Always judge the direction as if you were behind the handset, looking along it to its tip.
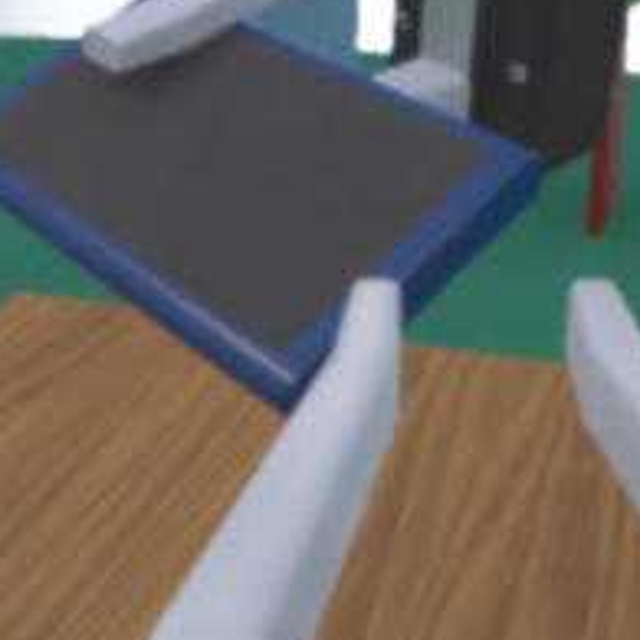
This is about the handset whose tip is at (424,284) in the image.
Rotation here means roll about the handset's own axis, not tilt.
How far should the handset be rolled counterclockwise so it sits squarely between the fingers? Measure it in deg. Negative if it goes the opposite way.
19
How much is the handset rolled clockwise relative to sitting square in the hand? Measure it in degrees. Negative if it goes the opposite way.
19
